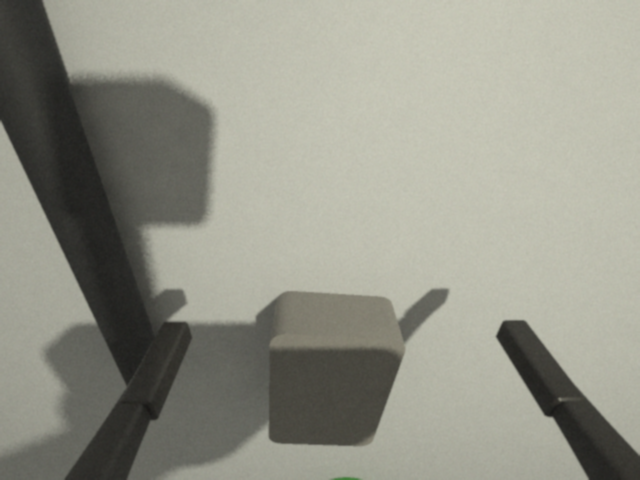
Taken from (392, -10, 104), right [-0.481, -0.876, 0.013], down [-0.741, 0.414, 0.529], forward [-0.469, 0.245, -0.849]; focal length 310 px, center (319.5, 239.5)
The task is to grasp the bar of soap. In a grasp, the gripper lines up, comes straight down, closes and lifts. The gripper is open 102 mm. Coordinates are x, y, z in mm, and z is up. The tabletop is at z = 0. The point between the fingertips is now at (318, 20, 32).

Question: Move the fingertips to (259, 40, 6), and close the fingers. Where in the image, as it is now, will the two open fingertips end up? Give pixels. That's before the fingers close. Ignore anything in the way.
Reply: (257, 374) and (457, 372)

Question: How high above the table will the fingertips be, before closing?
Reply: 6 mm

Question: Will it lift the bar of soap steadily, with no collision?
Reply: Yes
